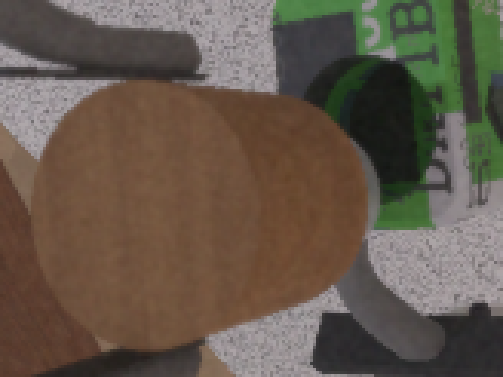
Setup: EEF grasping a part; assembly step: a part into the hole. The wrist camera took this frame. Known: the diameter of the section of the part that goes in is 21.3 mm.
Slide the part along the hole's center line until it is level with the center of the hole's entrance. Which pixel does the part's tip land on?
(325, 193)
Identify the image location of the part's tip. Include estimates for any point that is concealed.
(318, 194)
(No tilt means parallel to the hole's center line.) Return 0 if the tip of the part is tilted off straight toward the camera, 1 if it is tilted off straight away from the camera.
1
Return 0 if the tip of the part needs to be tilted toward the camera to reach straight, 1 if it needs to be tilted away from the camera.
0
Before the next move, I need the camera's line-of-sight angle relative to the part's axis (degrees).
22°
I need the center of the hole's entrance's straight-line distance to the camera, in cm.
16.0 cm
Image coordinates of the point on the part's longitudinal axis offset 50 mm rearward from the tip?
(156, 212)
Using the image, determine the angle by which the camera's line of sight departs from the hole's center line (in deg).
25°
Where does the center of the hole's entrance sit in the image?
(363, 130)
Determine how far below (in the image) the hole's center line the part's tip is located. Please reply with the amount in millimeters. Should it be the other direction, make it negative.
9.2
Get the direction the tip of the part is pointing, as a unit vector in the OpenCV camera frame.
[0.51, 0.04, 0.86]
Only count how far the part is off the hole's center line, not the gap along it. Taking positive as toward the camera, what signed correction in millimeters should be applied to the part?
+8.2 mm
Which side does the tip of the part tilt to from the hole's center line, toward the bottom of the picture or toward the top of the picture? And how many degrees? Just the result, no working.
Down, 2°
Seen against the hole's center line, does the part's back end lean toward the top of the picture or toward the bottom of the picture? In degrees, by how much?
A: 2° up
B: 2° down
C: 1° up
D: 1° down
A
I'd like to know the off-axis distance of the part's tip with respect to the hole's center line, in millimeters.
12.3 mm
